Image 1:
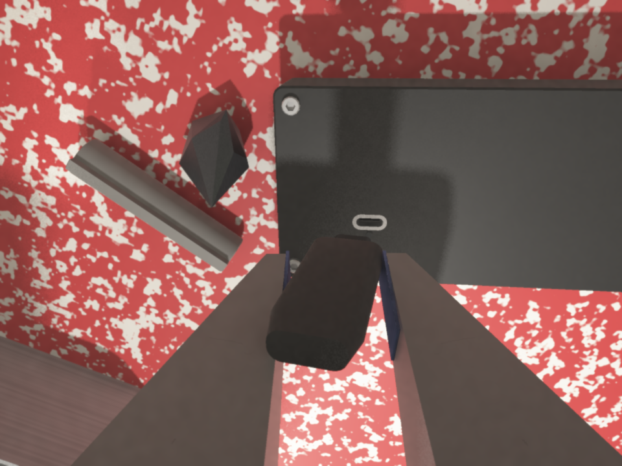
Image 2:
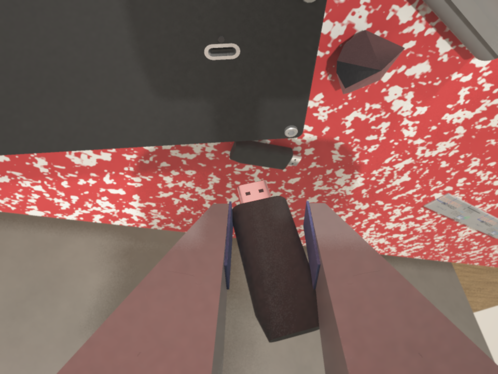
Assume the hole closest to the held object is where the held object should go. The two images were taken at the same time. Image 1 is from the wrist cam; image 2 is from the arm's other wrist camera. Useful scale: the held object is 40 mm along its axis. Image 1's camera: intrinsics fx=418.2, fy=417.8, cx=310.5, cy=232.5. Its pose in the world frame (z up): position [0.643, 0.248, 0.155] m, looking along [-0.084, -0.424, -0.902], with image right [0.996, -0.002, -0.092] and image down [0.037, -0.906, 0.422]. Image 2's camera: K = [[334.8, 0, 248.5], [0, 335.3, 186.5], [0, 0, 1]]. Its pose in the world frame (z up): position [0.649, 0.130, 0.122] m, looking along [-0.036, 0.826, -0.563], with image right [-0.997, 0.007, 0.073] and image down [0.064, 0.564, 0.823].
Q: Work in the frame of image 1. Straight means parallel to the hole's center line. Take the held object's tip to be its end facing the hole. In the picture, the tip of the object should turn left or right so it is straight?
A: left

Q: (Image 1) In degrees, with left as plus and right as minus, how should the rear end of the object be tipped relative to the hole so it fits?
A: -9°

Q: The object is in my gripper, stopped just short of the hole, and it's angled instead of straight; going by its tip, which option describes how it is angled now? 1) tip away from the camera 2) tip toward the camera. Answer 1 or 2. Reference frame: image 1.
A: 1

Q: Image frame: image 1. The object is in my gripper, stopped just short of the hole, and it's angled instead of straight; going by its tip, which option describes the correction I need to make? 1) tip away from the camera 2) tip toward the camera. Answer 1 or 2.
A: 2

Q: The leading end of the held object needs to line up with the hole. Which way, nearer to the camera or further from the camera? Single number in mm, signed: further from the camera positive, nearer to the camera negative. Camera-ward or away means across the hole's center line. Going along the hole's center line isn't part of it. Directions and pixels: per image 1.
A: 14.1

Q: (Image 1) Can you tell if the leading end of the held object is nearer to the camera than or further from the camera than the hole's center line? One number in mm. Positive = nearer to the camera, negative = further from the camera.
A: 14.1
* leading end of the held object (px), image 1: (352, 239)
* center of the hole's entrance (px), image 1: (369, 222)
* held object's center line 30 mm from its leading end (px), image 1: (321, 313)
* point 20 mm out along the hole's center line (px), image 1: (372, 250)
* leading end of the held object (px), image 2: (251, 184)
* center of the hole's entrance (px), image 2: (222, 51)
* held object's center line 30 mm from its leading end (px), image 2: (283, 290)
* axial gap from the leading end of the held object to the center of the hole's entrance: 41.8 mm
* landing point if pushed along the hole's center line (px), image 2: (242, 86)
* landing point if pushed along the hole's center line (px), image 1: (353, 182)
